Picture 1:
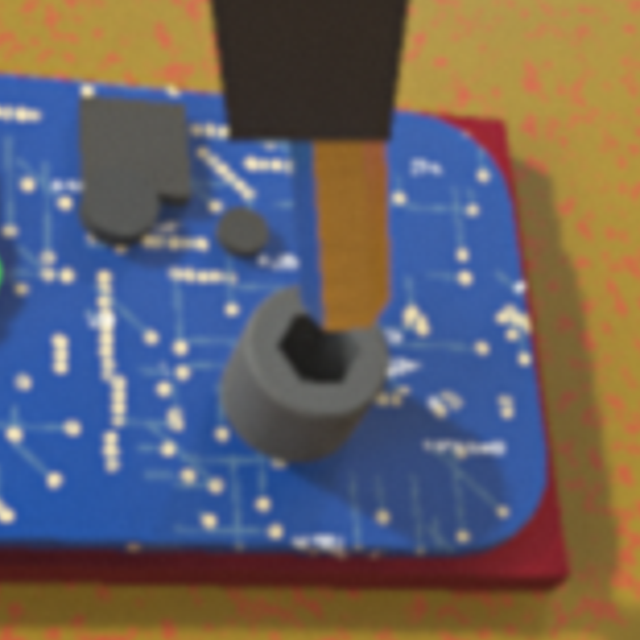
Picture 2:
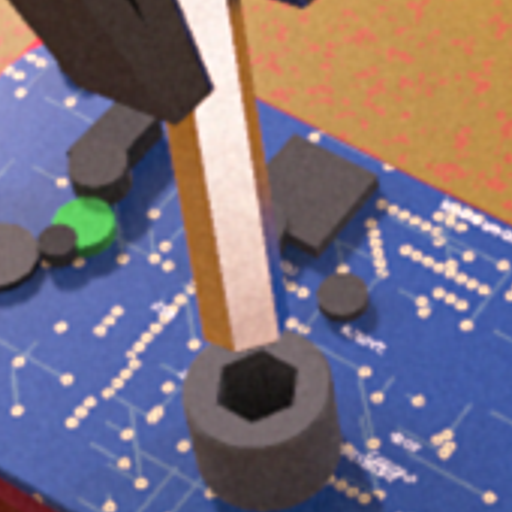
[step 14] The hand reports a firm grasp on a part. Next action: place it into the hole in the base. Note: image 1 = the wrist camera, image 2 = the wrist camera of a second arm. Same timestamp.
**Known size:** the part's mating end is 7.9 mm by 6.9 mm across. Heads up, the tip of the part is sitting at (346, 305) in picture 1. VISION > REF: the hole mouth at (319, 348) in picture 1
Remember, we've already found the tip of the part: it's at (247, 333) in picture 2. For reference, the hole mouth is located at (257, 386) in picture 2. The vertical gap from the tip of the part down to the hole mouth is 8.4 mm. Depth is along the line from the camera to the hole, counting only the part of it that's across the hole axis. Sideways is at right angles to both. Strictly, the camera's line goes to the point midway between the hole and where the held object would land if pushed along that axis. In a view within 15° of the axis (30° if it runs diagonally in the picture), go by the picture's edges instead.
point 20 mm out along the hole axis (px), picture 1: (385, 240)
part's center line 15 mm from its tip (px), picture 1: (339, 175)
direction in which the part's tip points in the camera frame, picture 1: [0.05, 0.65, 0.76]
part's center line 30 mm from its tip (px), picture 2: (196, 19)
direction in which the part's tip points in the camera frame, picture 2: [0.09, 0.88, 0.47]
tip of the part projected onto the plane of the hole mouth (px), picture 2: (257, 386)
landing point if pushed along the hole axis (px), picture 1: (320, 348)
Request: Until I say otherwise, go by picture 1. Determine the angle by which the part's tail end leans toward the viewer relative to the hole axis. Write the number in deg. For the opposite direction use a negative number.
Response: -7
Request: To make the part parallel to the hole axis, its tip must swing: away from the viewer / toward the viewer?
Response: away
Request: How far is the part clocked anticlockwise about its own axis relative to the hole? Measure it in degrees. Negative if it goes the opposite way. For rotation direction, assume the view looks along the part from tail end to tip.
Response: -5
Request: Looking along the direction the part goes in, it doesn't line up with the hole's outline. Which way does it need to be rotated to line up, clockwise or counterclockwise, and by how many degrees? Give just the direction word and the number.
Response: counterclockwise 5
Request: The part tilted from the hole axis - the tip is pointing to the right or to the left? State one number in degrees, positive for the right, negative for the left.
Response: 24
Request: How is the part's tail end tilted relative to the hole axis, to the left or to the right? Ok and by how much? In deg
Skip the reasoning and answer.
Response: left, 24 deg
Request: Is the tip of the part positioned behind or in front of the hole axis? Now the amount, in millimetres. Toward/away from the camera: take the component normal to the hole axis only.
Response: 0.0 mm
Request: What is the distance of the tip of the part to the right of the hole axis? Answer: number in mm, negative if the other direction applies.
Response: 0.0
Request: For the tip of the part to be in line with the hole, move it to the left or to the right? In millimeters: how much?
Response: 0.0 mm
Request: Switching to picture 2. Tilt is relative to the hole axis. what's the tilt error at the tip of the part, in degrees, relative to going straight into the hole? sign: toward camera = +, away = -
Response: +25°
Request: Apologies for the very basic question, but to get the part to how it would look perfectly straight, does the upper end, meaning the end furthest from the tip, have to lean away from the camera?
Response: No
